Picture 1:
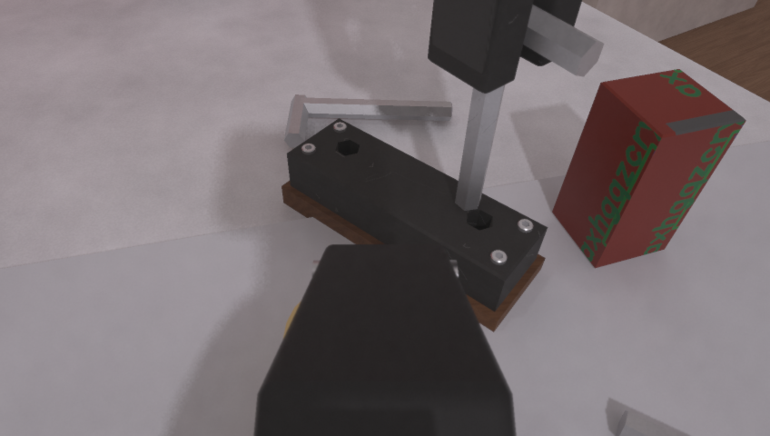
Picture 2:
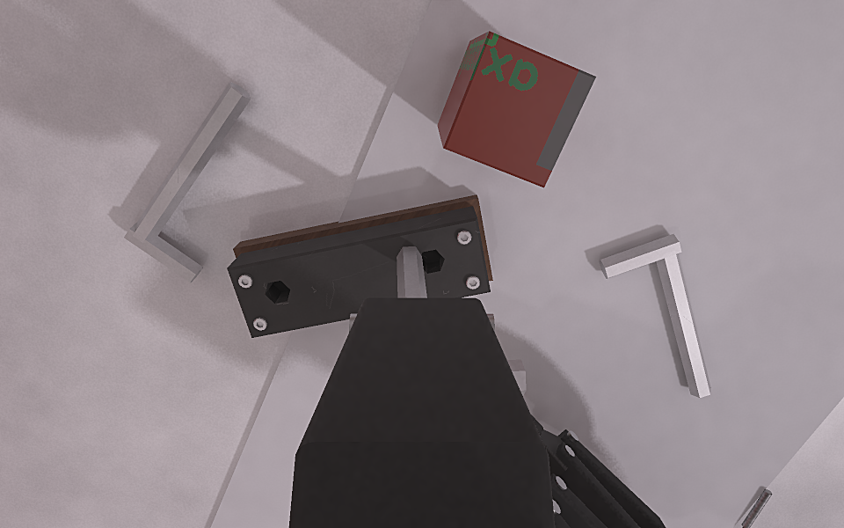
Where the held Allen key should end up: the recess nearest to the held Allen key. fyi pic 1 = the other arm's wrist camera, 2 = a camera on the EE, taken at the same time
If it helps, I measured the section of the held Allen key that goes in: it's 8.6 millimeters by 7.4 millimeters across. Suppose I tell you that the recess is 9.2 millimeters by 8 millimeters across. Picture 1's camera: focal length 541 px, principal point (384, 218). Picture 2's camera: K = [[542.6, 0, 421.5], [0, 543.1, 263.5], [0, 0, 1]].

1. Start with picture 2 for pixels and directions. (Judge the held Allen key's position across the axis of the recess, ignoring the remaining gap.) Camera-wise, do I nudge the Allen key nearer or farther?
farther

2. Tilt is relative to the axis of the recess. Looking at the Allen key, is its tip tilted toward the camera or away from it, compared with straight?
toward

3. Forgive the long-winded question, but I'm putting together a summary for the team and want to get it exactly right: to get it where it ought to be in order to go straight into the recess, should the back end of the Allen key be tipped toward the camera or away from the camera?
Toward

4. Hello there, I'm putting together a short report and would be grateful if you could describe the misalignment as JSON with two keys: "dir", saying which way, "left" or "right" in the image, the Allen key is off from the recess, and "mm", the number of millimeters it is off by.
{"dir": "left", "mm": 7.6}

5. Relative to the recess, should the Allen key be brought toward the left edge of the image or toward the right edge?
It should be brought toward the right edge.

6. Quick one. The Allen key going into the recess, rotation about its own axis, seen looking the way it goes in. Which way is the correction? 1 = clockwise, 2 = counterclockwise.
2

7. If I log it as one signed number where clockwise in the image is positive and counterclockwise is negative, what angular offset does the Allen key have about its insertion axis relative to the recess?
12°

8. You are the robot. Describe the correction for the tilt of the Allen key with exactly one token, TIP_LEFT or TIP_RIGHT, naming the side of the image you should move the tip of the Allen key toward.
TIP_RIGHT

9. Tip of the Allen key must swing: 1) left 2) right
2

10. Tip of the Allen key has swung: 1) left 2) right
1
